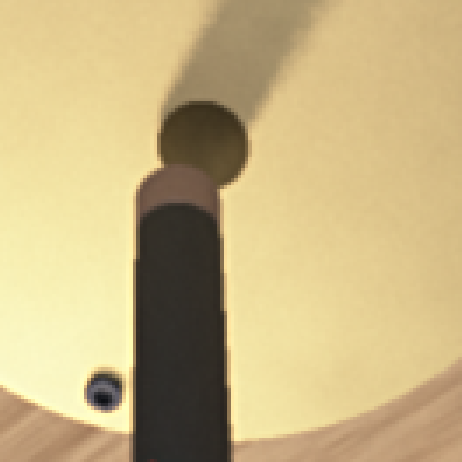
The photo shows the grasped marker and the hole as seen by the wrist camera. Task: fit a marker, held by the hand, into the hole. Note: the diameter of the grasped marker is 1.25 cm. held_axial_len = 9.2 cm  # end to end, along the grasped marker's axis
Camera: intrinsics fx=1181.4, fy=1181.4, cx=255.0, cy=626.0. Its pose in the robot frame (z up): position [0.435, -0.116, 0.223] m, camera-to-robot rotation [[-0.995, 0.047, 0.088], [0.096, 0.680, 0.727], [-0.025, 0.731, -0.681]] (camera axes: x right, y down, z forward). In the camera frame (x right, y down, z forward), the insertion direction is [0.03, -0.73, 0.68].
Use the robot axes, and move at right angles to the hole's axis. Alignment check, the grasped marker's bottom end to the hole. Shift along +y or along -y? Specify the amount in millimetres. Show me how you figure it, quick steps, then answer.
Move right ≈ 2.7 mm, along [-0.97, 0.26, 0.00]
Move farther from the camera ≈ -4.8 mm, along [0.26, 0.97, 0.00]
y: 2.7 × 0.26 + -4.8 × 0.97 = -4.0 mm
Answer: -y, 4.0 mm

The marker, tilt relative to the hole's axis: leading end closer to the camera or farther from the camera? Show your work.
If it were straight, the marker would be seen about 28° from end-on
It's seen about 37° from end-on
Its tail end leans 37 - 28 = 9° farther from the camera, so its leading end points closer to the camera
Answer: Closer

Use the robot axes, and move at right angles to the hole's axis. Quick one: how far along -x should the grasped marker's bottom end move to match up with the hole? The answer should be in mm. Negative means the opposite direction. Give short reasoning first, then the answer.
Move right ≈ 2.7 mm, along [-0.97, 0.26, 0.00]
Move farther from the camera ≈ -4.8 mm, along [0.26, 0.97, 0.00]
x: 2.7 × -0.97 + -4.8 × 0.26 = -3.9 mm
Answer: 3.9

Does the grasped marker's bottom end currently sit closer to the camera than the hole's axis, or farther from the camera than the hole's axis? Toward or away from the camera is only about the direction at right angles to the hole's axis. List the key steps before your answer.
Leading end at (178, 198), hole at (203, 147)
Gap along the axis ≈ 7.0 mm
Pushed straight in, it lands at (181, 175)
Its miss has a component of 31.2 px farther from the camera
Scale that way ≈ 6.53 px/mm
Offset = 31.2 / 6.53 = 4.8 mm
Answer: Farther

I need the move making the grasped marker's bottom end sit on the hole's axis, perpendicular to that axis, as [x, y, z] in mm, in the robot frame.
[-3.8, -3.9, 0.0]

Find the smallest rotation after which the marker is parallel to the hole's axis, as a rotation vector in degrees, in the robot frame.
[10, 3, 0]

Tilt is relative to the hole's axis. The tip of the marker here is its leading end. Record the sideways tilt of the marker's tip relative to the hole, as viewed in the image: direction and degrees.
Left, 6°

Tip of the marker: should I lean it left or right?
Right.

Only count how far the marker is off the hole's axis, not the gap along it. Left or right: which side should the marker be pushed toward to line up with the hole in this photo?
right

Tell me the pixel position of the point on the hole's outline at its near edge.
(210, 101)

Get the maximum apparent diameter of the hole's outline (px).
94 px

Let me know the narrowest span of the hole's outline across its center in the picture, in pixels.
89 px

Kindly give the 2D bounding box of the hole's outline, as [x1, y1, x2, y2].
[156, 100, 250, 192]

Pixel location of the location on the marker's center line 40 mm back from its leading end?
(181, 400)

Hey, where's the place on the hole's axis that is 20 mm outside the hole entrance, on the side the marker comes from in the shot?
(195, 215)

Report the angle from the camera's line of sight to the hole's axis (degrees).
25°

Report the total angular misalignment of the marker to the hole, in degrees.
11°
